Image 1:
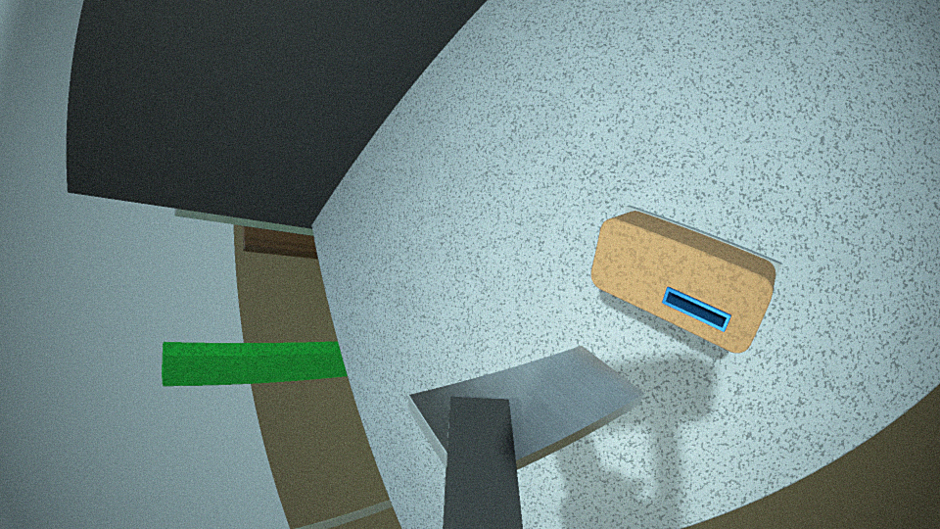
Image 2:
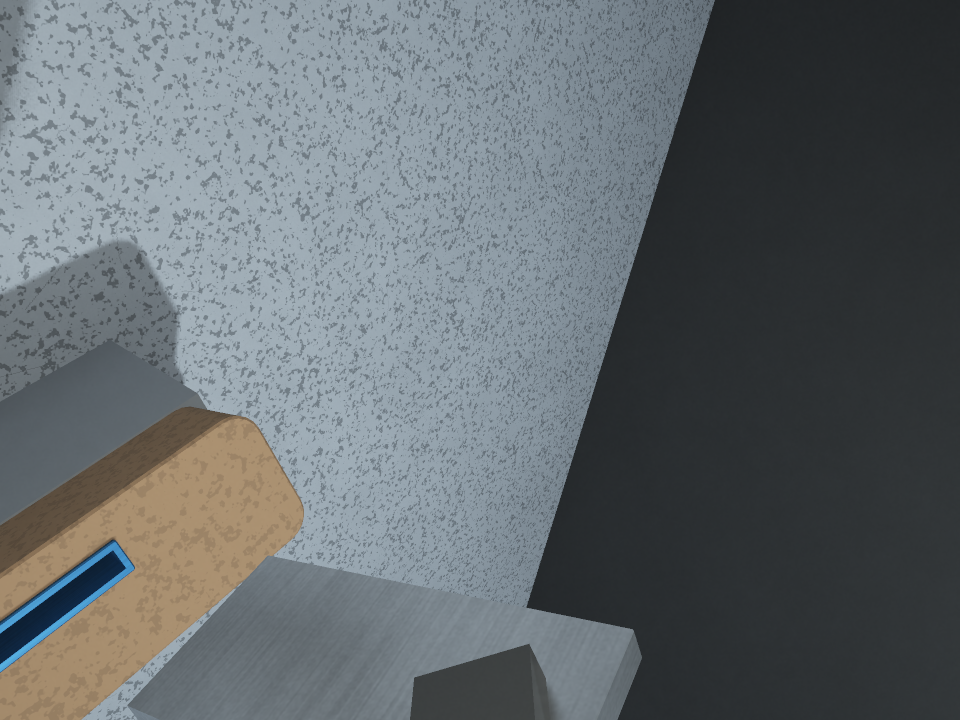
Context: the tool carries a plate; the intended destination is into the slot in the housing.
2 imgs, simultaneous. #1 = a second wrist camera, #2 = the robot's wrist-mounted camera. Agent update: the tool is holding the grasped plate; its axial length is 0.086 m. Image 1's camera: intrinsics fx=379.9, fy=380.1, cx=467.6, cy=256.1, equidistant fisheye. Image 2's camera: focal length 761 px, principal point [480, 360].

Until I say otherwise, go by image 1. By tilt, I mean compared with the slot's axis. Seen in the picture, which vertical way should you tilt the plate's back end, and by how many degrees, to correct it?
Down, 6°

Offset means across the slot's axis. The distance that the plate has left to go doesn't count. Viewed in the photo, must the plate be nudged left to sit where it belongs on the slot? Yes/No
No

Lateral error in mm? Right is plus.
-15.7 mm

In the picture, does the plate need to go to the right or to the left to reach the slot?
It needs to go to the right.

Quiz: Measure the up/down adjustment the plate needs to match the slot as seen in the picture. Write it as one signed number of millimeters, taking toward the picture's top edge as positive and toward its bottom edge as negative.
+6.5 mm

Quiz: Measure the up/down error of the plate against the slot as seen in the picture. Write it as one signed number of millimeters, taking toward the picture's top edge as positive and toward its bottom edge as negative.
-6.5 mm

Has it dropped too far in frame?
Yes

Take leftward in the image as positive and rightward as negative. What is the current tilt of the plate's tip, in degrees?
-11°
